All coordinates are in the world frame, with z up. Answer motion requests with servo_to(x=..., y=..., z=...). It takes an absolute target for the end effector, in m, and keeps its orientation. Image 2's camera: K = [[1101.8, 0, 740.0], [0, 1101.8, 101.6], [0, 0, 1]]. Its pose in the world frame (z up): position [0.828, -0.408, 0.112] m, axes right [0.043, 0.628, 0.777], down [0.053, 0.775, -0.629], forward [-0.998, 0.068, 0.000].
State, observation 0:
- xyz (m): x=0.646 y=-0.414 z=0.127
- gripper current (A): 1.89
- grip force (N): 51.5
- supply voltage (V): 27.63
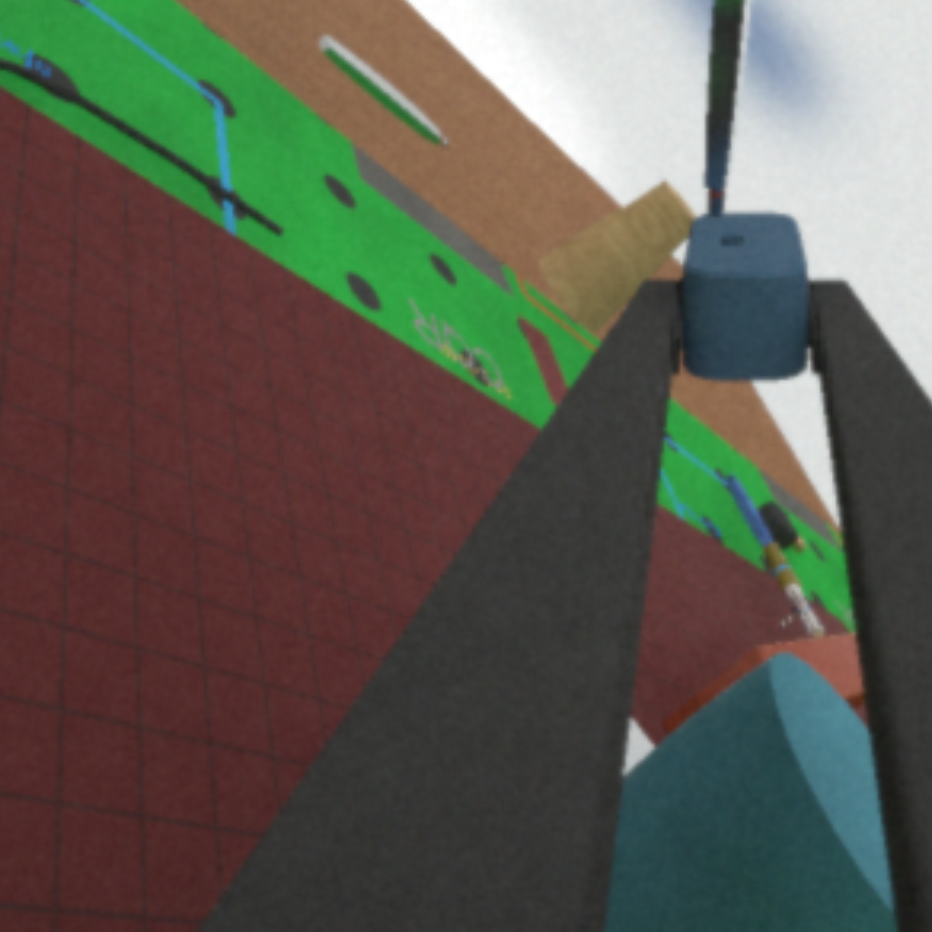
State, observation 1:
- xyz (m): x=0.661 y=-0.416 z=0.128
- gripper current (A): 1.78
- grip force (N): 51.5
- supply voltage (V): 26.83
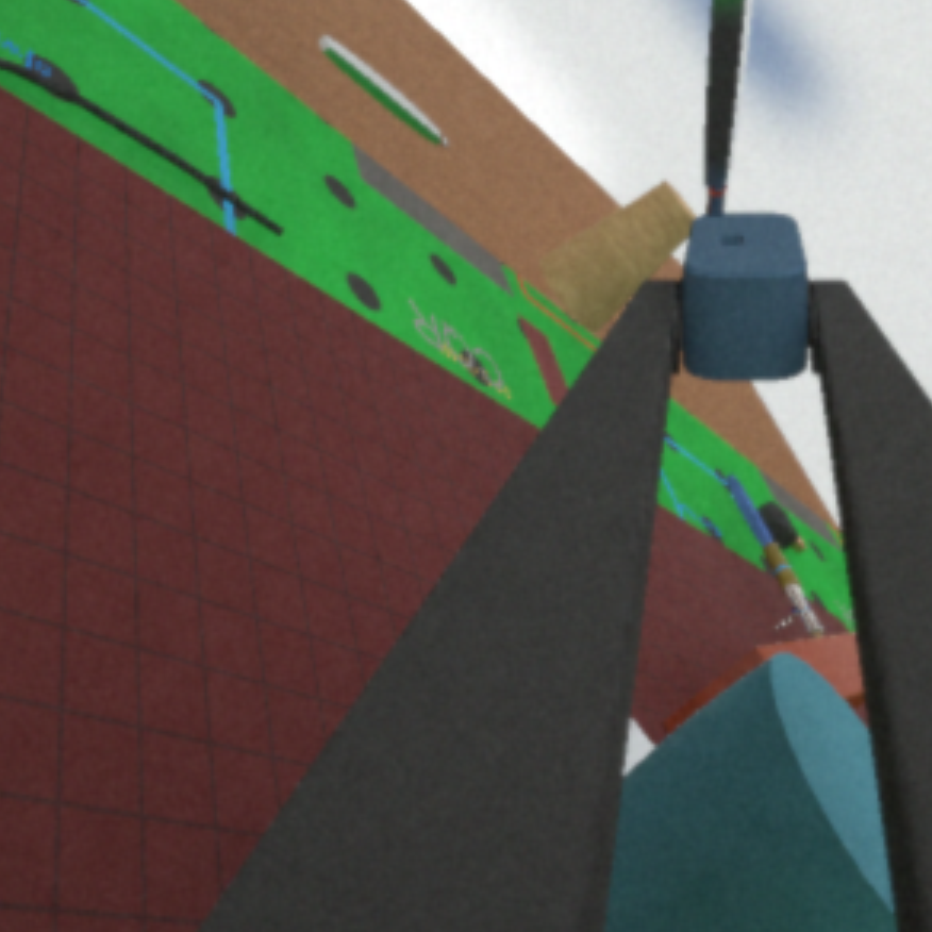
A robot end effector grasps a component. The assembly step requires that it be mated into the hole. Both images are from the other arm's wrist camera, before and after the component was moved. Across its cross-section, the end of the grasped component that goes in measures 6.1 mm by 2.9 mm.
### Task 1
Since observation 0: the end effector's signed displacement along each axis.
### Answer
x=0.015 y=-0.002 z=0.001
